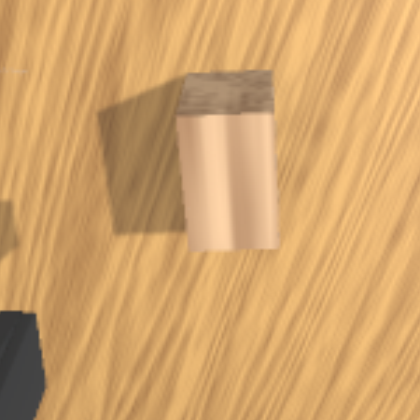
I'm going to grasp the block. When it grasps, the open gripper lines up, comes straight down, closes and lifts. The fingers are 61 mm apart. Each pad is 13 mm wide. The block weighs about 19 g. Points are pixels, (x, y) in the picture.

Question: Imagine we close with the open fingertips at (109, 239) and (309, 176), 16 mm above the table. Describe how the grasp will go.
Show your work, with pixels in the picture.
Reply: Way in: clear.
The fingers overlap it by 16 mm from their tips.
Width at the pads: 28 mm
Once gripped, the pads press on it about 10° from head-on.
Weight: about 19 g
Center of mass: (232, 158), 14 mm horizontally from the middle of where it's gripped
The pads can hold that.
Answer: It's held firmly, and lifts cleanly.
